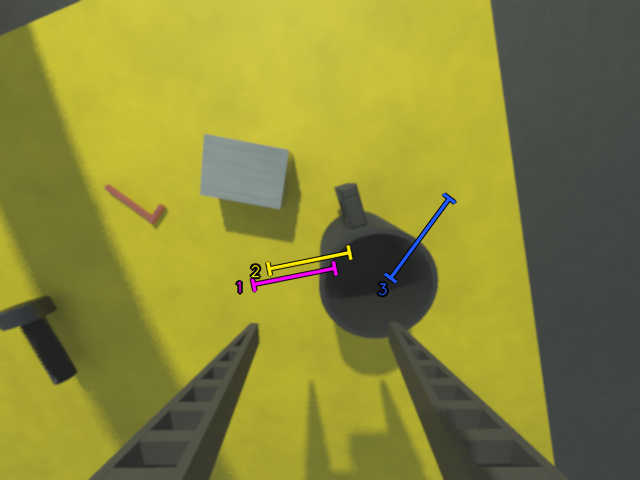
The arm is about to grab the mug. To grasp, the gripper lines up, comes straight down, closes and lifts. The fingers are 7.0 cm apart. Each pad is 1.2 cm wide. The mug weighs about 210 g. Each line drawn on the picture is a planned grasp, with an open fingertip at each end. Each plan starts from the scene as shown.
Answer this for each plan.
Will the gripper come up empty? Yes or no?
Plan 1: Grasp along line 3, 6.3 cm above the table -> No
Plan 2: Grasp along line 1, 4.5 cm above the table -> No
